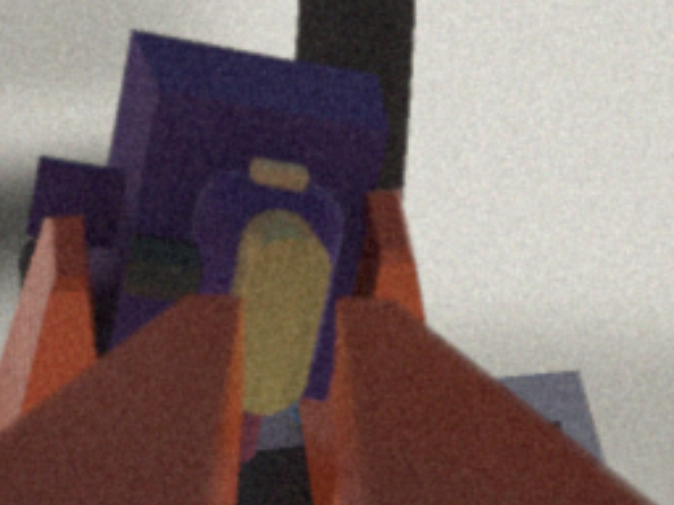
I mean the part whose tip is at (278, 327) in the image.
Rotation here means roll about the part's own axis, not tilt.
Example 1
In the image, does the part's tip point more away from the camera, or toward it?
Toward
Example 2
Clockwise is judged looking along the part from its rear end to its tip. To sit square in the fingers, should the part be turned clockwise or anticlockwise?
Clockwise
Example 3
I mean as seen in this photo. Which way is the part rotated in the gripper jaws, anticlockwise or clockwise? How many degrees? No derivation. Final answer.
Clockwise, 15°
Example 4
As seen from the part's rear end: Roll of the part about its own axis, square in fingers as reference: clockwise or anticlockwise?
Anticlockwise
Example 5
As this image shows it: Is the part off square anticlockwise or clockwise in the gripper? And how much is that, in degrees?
Clockwise, 15°
